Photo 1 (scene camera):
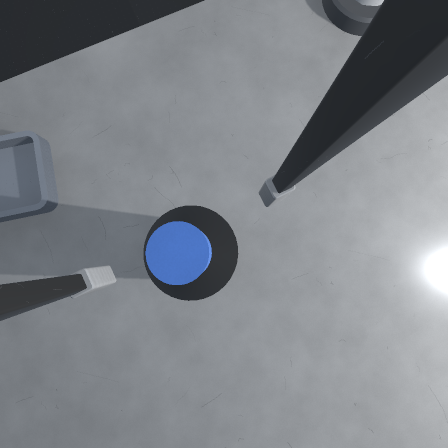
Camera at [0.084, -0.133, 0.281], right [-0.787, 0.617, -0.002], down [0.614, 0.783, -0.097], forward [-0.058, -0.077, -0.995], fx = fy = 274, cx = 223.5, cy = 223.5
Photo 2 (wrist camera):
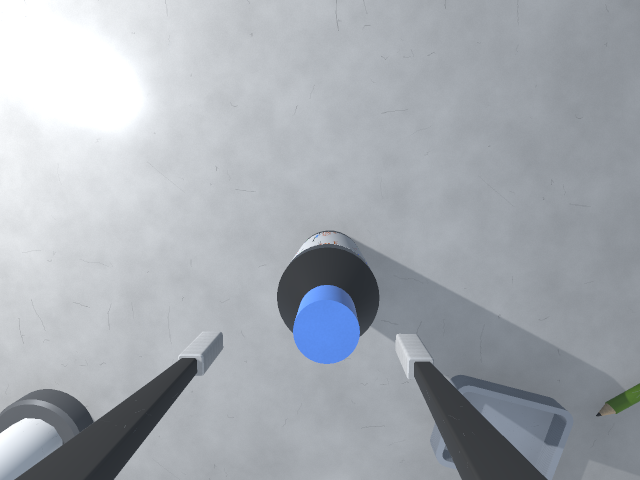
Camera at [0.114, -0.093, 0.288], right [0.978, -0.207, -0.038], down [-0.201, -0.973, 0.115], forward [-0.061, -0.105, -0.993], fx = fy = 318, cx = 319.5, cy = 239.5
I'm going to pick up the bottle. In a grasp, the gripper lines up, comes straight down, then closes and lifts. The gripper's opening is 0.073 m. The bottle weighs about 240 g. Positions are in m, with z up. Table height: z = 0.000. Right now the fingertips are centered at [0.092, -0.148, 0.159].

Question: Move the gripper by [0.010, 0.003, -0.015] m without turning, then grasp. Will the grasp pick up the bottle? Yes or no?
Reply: Yes

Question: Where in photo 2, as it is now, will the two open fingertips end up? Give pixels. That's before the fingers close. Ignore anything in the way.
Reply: [252, 316] and [408, 318]

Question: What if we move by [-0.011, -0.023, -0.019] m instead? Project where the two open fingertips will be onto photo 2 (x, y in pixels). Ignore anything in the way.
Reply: [225, 371] and [372, 373]

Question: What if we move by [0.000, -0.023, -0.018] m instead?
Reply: [246, 368] and [396, 370]
